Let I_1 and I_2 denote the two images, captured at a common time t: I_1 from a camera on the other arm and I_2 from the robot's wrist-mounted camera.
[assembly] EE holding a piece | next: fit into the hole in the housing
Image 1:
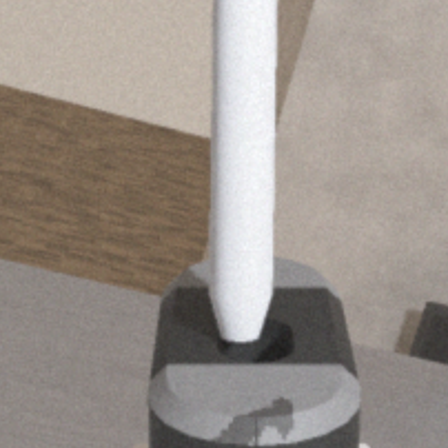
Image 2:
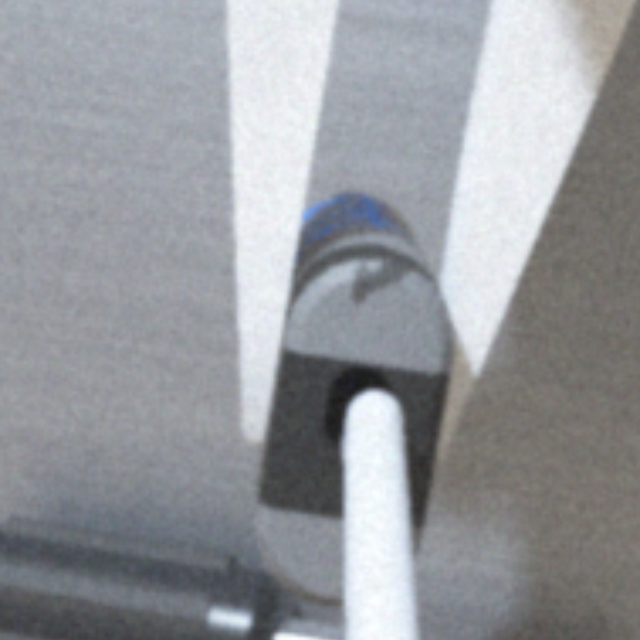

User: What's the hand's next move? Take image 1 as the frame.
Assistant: Tilt the piece's tail end 9° towards the camera, pivoting on its leading end. Shift the piece 1 mm right. Then push it straight in.
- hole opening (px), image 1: (255, 339)
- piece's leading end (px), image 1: (239, 333)
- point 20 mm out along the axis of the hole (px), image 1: (257, 119)
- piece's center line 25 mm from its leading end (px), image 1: (243, 49)
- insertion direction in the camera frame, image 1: [-0.01, 0.97, 0.25]
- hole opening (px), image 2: (358, 410)
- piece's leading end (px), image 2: (372, 413)
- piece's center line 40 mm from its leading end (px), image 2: (381, 606)
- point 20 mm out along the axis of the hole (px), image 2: (369, 463)
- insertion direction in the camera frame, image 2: [-0.05, -0.20, 0.98]
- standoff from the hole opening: 1 mm
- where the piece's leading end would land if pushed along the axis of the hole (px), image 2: (372, 412)
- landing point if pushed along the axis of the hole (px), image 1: (239, 339)
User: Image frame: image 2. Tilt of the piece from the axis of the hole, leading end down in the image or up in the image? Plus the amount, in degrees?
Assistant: up, 9°
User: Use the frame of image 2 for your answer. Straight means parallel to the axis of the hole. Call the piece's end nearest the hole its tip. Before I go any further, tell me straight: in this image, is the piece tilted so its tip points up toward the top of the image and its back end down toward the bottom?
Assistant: Yes
